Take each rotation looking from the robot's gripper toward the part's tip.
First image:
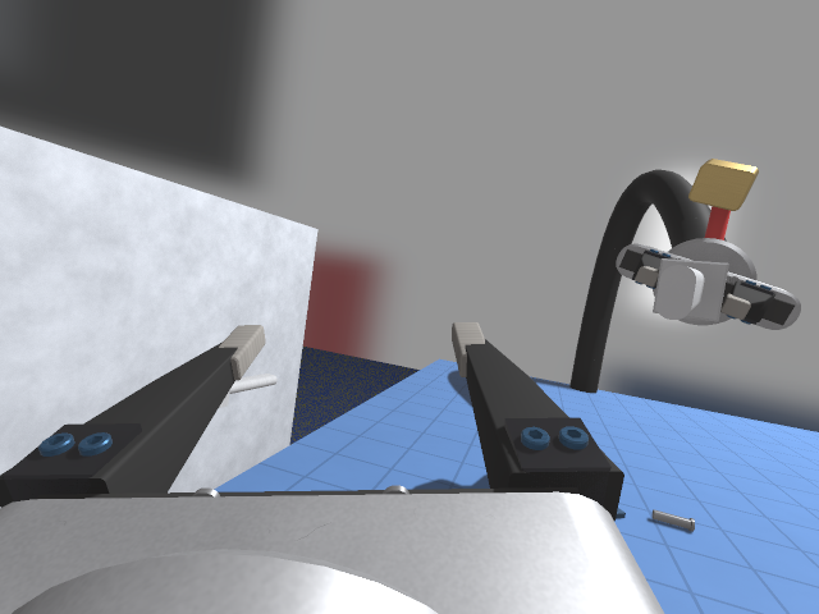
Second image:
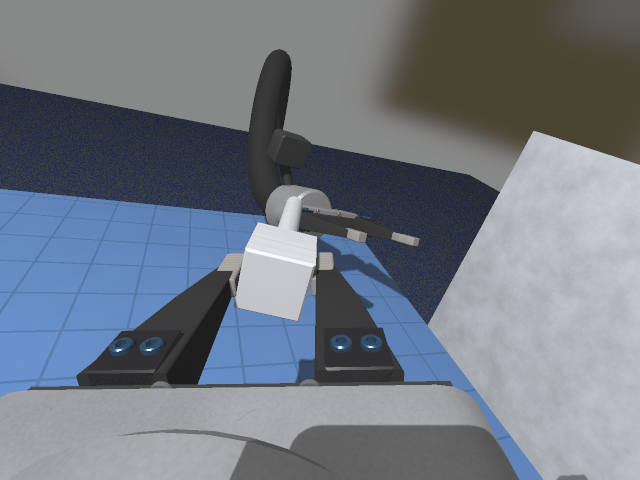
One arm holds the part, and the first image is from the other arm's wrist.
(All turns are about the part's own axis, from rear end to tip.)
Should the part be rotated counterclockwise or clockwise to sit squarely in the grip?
counterclockwise

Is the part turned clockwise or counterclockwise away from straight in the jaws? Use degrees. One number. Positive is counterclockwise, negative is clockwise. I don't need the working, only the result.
-15.5

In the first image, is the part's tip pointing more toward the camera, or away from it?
toward
